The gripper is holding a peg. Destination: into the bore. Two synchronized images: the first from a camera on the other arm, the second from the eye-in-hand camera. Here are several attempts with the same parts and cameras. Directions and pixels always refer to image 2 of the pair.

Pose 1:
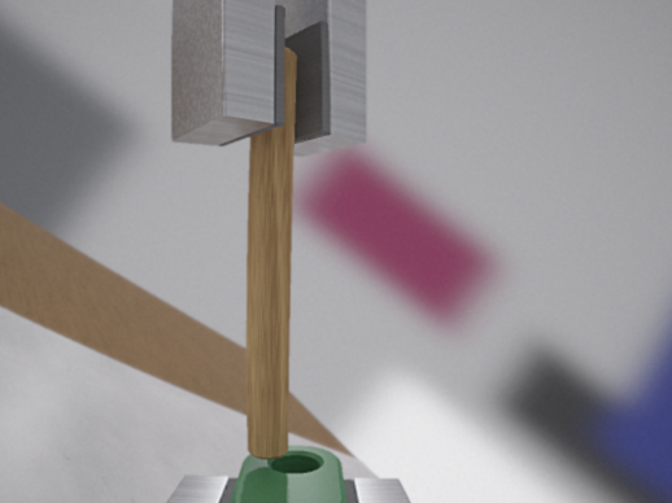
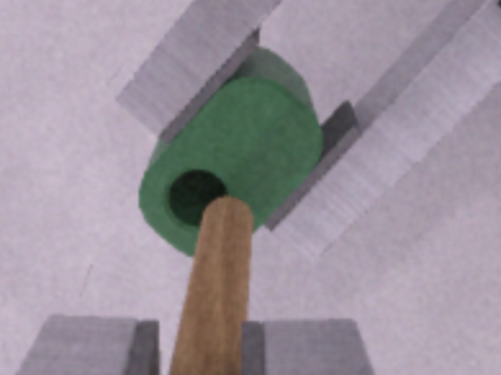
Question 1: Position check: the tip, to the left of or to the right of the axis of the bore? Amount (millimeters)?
Right, 5 mm
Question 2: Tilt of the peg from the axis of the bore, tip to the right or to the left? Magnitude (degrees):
Right, 1°
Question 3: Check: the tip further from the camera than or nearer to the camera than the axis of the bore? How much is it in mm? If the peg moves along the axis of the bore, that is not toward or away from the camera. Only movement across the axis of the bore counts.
Further, 2 mm
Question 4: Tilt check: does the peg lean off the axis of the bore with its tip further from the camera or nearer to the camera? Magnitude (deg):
0°
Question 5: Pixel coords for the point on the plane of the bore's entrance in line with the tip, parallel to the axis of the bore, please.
[228, 214]

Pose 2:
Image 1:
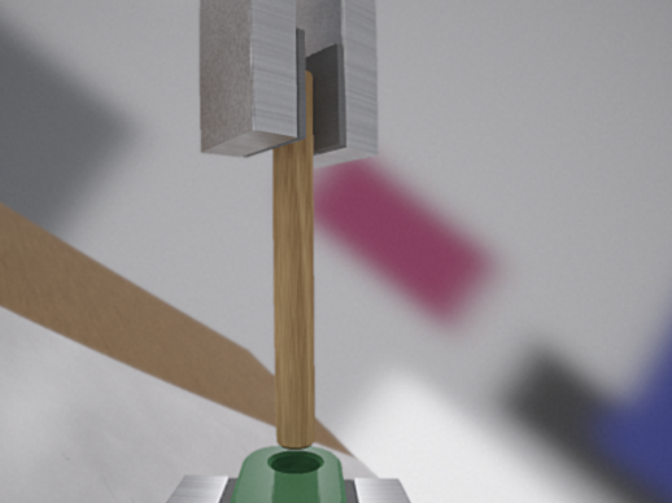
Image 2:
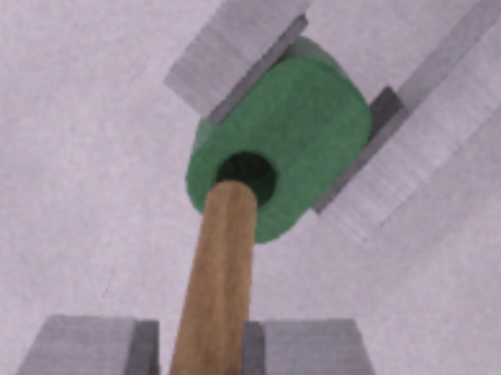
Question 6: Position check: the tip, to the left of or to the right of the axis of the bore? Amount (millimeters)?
Left, 2 mm
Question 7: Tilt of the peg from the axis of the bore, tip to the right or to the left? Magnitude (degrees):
Right, 2°
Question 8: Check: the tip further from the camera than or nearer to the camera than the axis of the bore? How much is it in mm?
Further, 3 mm
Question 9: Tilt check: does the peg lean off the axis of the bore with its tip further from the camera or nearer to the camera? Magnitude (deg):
Nearer, 4°
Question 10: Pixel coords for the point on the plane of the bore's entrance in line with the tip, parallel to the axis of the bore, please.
[231, 199]

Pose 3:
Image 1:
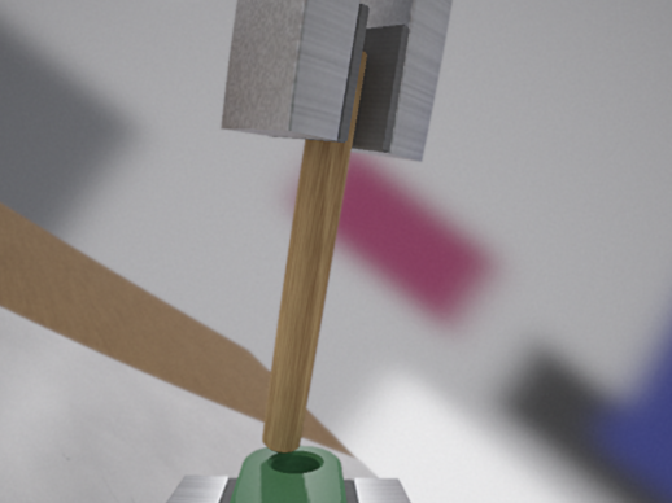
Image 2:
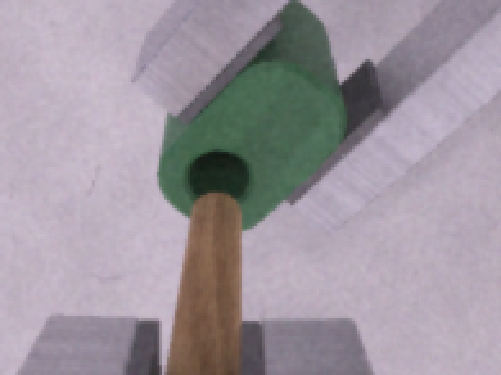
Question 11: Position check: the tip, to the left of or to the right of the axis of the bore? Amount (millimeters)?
0 mm
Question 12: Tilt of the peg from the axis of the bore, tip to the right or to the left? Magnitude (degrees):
Right, 1°
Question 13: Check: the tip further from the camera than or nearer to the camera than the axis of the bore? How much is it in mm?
Further, 5 mm
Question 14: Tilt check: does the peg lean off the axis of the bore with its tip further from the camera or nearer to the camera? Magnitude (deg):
Further, 13°
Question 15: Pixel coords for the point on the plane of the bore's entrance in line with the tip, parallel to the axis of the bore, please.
[216, 208]

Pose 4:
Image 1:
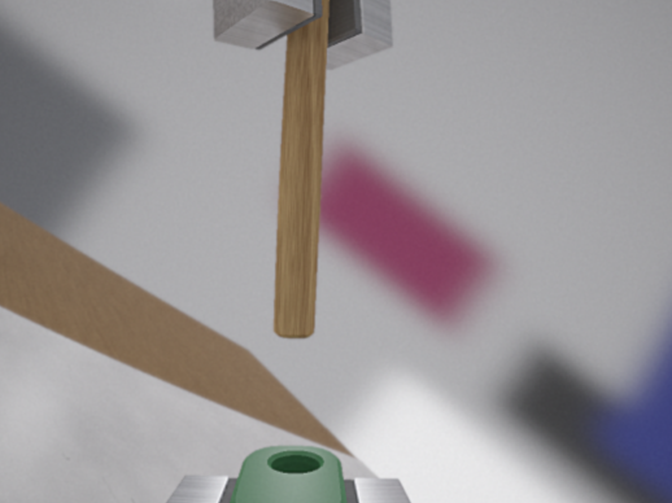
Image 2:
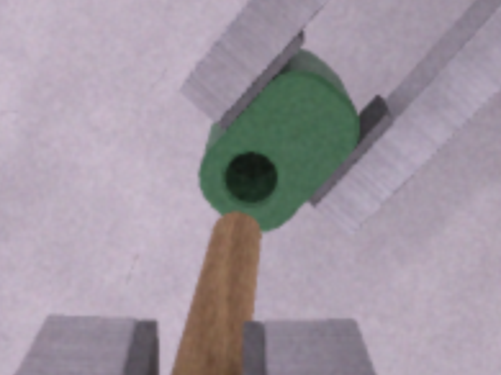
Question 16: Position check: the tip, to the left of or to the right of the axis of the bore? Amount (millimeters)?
Left, 2 mm
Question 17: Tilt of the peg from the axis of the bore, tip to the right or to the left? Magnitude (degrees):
Right, 2°
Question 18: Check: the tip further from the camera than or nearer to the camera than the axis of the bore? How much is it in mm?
Further, 3 mm
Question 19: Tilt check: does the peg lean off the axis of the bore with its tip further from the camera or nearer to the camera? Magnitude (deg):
Further, 2°
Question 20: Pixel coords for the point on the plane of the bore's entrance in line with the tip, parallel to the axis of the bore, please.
[240, 193]

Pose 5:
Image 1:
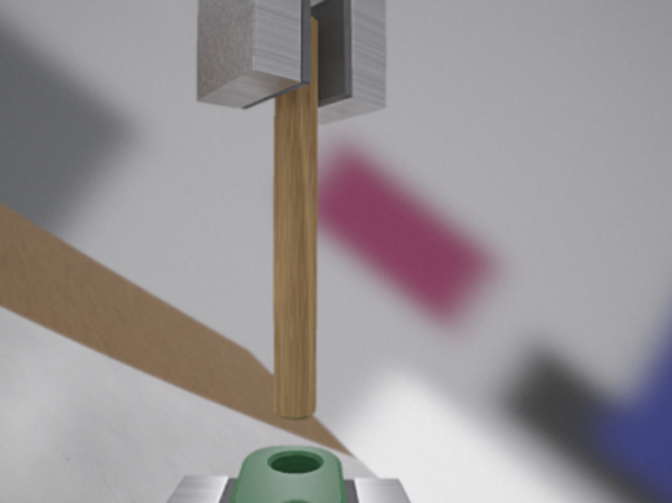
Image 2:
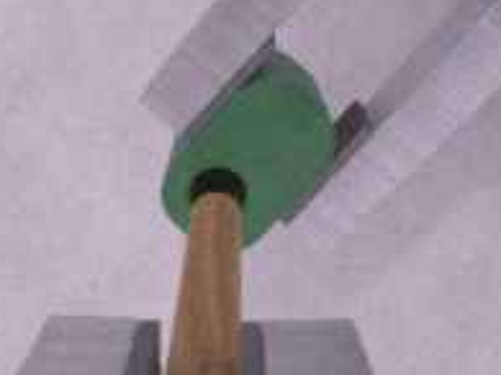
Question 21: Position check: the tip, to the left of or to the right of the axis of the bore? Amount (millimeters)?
0 mm
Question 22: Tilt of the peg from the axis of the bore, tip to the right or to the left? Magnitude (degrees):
0°
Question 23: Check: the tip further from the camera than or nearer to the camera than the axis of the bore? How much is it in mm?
0 mm
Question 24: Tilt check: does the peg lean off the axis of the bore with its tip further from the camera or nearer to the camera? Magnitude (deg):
0°
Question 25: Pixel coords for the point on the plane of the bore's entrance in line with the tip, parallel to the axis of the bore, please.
[217, 195]

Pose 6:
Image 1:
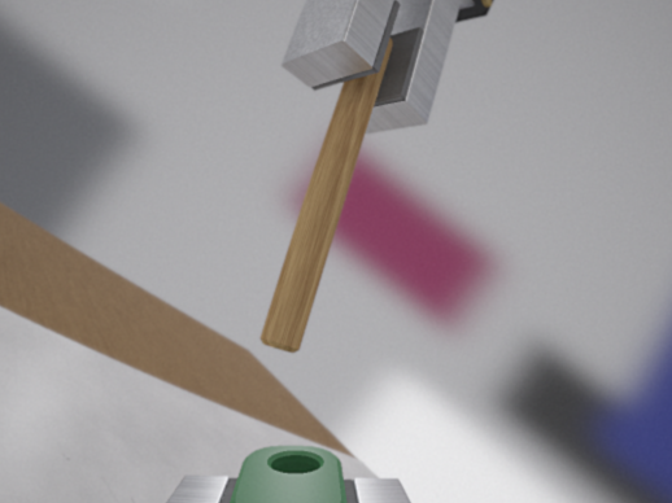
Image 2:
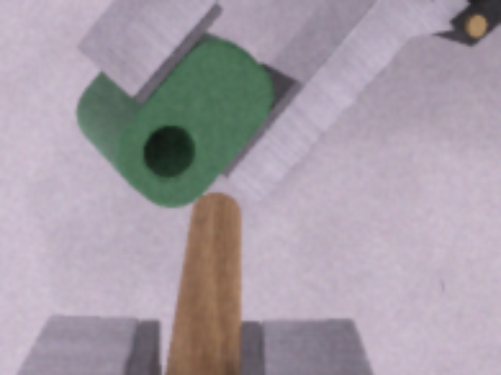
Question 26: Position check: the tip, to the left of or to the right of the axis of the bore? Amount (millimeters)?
0 mm
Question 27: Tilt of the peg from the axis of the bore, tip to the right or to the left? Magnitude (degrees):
Right, 22°
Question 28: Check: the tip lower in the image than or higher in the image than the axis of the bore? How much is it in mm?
Lower, 5 mm
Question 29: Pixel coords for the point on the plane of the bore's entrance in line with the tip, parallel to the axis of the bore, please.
[173, 176]
